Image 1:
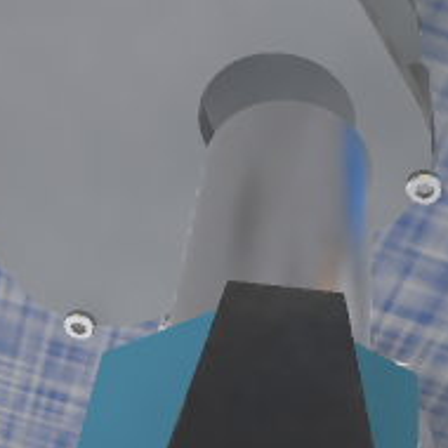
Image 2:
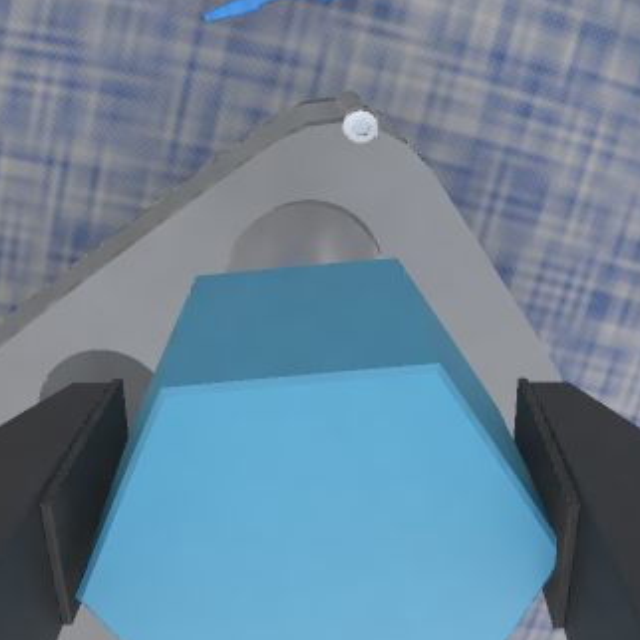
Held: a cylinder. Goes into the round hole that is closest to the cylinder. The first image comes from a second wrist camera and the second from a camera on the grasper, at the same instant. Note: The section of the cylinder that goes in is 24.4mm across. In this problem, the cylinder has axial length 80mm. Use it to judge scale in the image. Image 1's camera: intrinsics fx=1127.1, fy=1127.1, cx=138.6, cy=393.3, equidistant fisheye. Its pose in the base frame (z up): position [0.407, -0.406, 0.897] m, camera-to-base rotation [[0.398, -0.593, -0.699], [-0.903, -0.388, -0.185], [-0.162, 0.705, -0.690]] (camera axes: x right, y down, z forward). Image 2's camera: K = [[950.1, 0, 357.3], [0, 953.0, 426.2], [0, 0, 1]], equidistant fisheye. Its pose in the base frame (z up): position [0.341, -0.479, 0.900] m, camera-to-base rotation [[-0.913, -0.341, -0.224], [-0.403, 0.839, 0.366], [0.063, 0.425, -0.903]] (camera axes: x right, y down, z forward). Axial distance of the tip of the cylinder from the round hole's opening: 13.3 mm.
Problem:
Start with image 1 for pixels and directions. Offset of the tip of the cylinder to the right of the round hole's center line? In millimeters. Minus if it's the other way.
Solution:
2.6

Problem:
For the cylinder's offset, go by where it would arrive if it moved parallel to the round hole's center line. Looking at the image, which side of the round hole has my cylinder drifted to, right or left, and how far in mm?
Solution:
Right, 2.6 mm
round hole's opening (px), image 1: (276, 122)
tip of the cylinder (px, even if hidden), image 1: (289, 165)
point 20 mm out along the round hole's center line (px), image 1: (267, 195)
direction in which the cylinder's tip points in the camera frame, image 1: [0.16, -0.71, 0.69]
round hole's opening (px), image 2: (309, 271)
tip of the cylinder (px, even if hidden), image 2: (303, 279)
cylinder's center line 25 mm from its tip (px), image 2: (306, 334)
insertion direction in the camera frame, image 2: [-0.06, -0.42, 0.90]
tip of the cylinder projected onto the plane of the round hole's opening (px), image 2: (302, 257)
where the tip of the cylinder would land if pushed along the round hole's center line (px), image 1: (293, 118)
